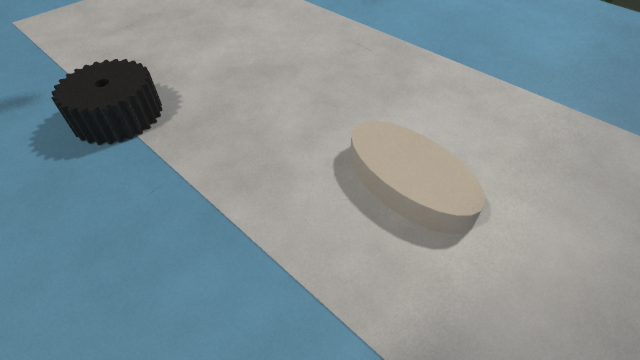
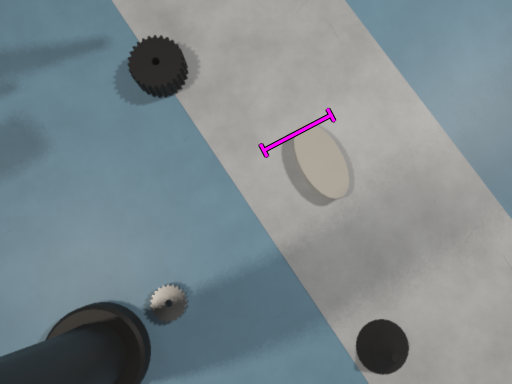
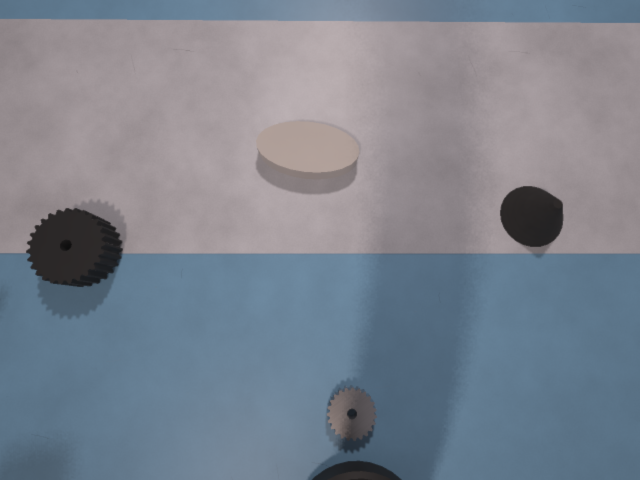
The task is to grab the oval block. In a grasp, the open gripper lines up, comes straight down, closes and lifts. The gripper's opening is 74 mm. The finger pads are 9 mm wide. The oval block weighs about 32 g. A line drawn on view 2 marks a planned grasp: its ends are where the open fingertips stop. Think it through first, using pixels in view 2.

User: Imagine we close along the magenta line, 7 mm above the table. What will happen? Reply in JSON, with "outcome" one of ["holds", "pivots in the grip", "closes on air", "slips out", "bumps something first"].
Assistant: Open fingertips: (263, 150) and (330, 115)
Way in: clear.
The fingers overlap it by 8 mm from their tips.
They meet a corner or a slope.
That's too steep for friction to hold.
Answer: {"outcome": "slips out"}
